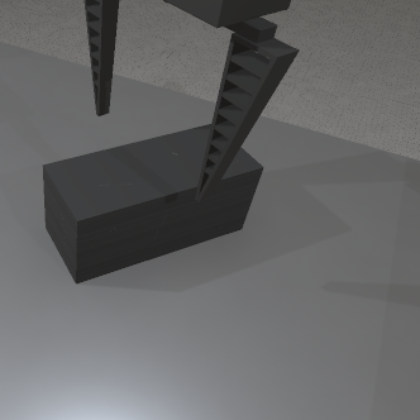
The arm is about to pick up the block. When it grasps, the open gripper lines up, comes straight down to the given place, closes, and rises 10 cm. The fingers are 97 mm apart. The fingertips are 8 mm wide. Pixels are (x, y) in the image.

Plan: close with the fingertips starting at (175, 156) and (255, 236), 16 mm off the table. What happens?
It's held firmly, and lifts cleanly.
